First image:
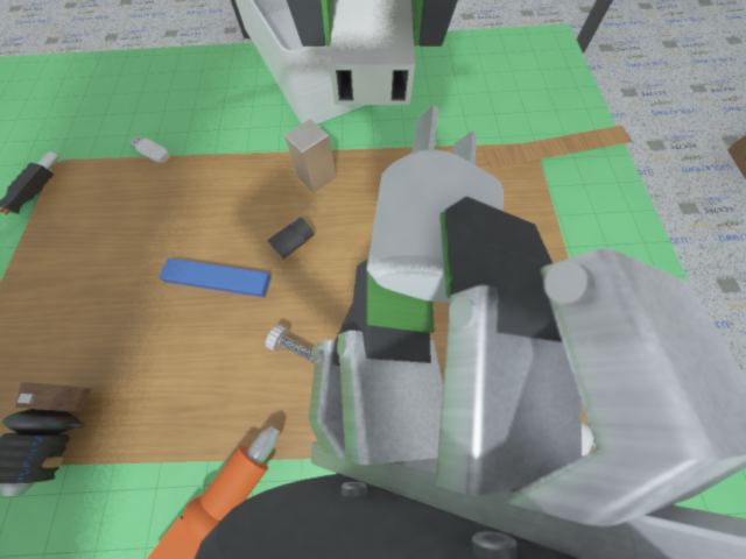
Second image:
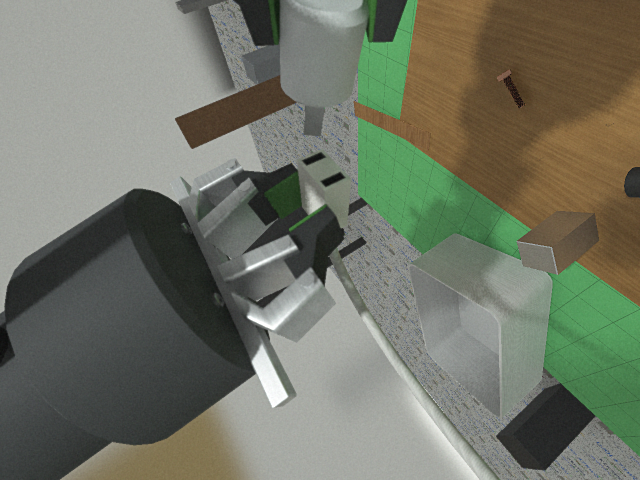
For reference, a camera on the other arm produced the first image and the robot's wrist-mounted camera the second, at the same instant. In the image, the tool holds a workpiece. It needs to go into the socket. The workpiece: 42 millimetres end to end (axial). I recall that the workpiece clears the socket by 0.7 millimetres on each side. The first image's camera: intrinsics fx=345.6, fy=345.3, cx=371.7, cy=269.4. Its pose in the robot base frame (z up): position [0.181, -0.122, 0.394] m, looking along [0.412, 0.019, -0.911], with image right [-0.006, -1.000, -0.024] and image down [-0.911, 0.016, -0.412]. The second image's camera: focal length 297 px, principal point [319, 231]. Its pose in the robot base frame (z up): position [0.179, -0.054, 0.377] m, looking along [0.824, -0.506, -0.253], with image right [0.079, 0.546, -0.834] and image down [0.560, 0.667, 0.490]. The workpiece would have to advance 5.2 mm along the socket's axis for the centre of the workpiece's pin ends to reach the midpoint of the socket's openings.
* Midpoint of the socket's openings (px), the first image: [372, 85]
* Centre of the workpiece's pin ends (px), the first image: [446, 125]
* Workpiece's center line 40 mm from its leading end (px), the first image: [432, 279]
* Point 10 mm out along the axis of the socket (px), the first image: [372, 119]
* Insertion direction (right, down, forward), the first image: [0.00, -0.93, 0.36]
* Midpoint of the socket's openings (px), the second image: [323, 168]
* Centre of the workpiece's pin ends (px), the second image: [312, 123]
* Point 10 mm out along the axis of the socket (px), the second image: [322, 145]
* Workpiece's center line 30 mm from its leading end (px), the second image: [321, 39]
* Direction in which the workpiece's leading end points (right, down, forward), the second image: [-0.10, 0.51, 0.85]
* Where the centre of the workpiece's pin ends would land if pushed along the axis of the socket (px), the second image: [312, 135]
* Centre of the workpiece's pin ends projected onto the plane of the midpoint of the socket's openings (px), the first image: [445, 109]
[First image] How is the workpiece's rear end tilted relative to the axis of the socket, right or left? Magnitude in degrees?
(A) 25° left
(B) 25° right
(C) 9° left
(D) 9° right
C
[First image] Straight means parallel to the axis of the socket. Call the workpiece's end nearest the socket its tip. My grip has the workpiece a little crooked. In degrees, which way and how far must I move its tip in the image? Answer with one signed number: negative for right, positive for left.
9°
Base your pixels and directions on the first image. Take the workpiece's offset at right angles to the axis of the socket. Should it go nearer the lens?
Yes
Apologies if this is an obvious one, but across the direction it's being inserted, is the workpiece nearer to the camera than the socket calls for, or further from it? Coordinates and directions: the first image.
further
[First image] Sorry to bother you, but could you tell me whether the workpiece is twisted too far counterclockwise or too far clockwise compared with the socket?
Clockwise
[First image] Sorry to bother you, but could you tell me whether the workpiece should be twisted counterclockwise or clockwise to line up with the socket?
Counterclockwise
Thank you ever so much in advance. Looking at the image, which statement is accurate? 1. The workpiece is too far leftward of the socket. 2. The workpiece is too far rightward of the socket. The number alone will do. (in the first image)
2
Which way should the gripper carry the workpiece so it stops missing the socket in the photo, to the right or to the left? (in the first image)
It should carry it to the left.
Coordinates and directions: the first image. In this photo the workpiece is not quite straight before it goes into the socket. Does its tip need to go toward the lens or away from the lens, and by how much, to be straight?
Away from the lens, 3°
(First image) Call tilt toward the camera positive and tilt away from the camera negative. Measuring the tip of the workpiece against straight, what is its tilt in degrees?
+3°
